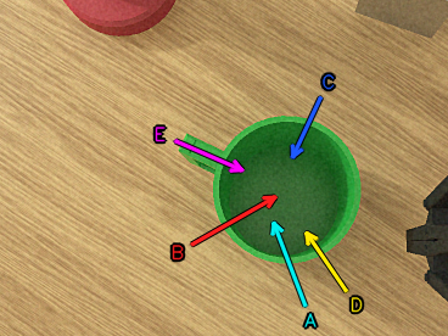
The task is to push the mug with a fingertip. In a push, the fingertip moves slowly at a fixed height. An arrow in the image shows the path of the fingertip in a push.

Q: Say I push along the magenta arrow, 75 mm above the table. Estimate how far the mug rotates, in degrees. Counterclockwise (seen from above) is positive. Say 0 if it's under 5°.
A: 0
